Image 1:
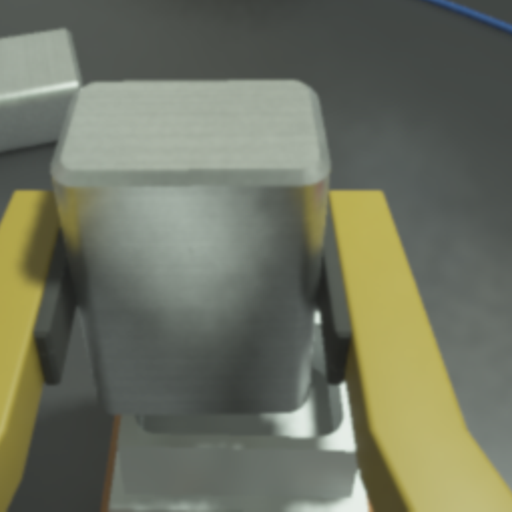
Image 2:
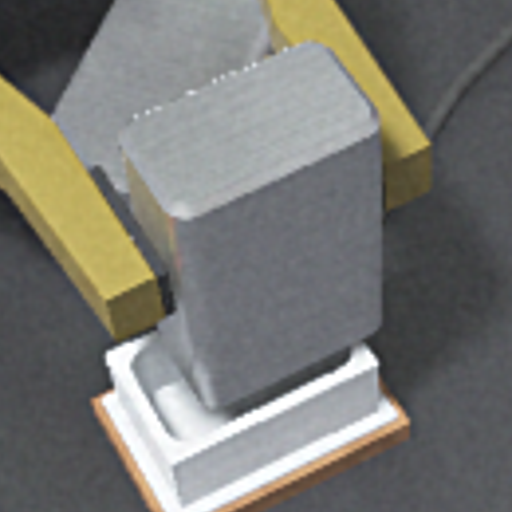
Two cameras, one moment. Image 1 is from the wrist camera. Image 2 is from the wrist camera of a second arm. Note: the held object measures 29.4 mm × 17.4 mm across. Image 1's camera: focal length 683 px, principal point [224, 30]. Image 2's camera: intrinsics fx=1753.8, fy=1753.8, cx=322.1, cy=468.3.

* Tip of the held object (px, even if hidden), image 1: [203, 358]
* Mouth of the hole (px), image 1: [238, 373]
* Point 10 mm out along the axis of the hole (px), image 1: [239, 332]
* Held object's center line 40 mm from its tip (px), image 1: [193, 153]
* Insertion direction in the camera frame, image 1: [0.00, 0.85, 0.53]
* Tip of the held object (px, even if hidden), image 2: [271, 329]
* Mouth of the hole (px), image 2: [241, 358]
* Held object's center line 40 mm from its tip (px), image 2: [251, 146]
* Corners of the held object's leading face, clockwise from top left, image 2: [163, 332], [327, 253], [379, 326], [212, 409]
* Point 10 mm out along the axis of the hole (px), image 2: [234, 319]
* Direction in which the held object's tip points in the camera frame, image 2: [0.03, 0.50, 0.87]
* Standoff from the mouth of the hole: 3.6 mm
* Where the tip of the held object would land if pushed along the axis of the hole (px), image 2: [272, 343]
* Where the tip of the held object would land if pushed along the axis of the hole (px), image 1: [204, 372]
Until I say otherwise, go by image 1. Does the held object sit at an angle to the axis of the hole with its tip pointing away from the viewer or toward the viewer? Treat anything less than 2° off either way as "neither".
neither
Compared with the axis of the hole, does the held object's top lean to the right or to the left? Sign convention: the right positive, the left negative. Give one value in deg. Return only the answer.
-1
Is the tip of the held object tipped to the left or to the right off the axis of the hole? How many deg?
Right, 1°
